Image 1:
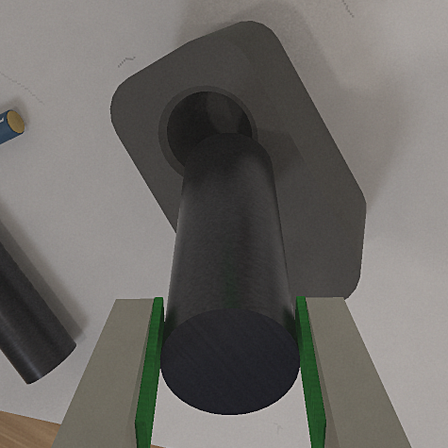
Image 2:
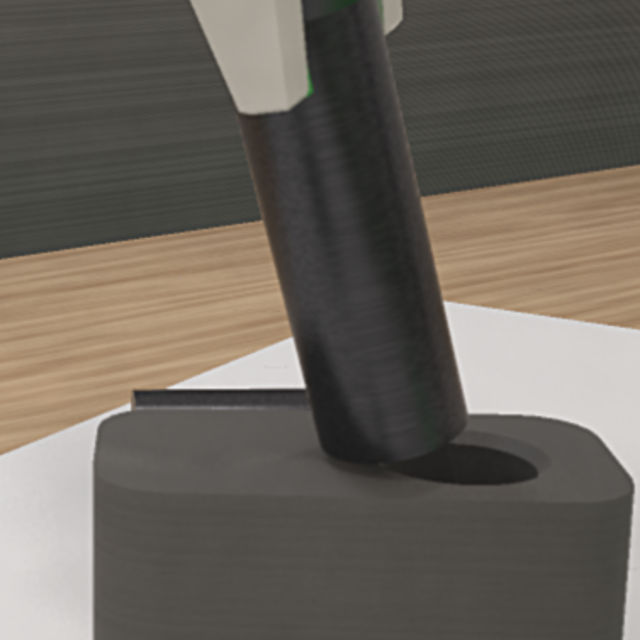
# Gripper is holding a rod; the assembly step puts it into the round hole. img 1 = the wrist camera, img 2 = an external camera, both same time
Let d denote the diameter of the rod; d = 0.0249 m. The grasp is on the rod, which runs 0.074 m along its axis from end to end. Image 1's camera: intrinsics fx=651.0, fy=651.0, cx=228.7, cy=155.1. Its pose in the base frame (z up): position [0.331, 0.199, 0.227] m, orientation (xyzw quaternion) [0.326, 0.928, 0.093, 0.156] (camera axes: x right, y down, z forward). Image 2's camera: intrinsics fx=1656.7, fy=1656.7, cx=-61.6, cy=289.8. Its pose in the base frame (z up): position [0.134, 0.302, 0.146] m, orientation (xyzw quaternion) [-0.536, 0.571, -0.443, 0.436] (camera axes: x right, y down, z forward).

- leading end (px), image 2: (393, 427)
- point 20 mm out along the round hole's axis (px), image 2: (465, 342)

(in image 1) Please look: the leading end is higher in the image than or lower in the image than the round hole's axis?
lower
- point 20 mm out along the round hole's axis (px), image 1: (186, 155)
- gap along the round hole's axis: 5.5 mm
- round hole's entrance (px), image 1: (207, 136)
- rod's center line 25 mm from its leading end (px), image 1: (229, 220)
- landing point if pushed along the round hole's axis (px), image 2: (391, 458)
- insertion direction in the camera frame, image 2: [0.02, 0.97, 0.23]
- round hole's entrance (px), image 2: (459, 455)
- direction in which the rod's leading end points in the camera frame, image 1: [0.00, -0.43, 0.90]
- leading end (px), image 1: (228, 173)
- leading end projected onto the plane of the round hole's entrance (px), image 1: (233, 167)

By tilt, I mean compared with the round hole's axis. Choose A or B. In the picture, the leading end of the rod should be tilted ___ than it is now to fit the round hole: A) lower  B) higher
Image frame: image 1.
A

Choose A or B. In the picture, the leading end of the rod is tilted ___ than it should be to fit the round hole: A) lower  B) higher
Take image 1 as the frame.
B
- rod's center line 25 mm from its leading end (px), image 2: (360, 293)
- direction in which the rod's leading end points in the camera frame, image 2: [0.29, 0.91, 0.30]

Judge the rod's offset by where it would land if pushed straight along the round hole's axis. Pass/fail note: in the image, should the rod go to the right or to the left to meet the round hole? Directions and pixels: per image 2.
To the right

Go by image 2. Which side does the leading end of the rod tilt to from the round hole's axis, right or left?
right

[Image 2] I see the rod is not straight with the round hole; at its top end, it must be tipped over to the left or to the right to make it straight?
It must be tipped to the right.
